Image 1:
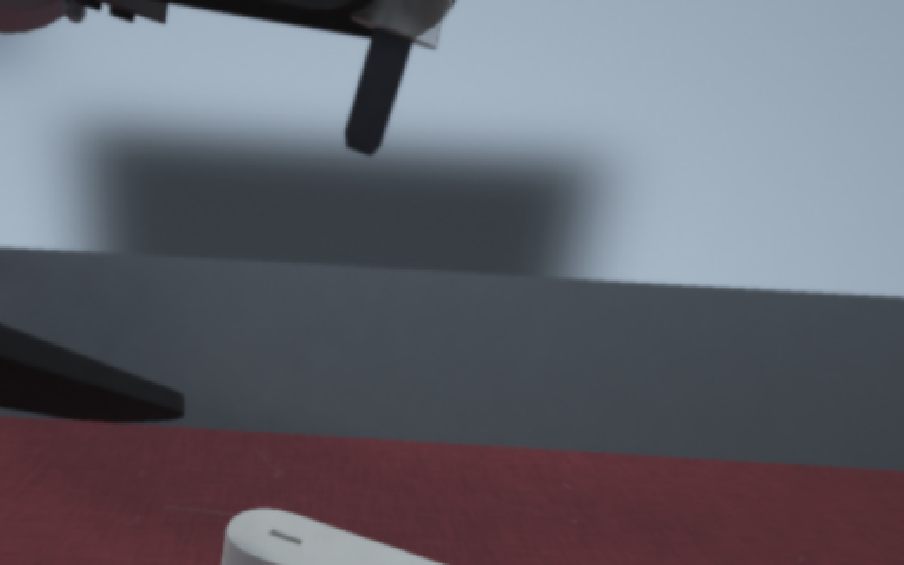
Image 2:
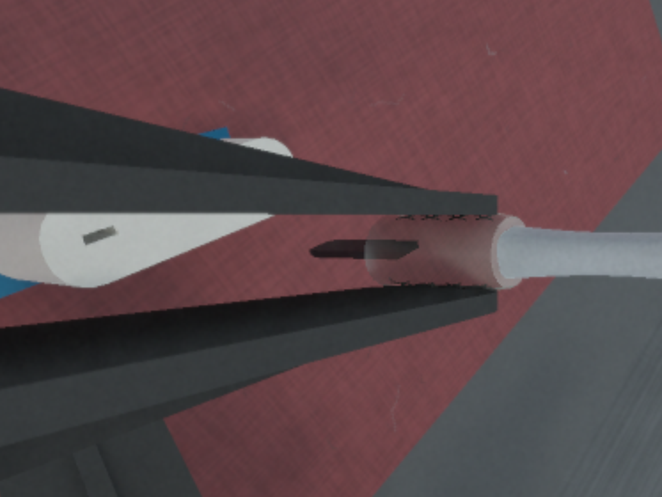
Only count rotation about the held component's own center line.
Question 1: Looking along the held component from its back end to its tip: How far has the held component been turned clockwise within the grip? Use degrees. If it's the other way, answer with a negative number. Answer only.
-18
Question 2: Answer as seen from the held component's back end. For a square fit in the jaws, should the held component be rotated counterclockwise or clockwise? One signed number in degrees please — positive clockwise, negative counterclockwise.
18
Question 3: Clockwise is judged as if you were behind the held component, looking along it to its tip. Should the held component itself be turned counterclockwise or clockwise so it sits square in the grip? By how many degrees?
Clockwise, 18°
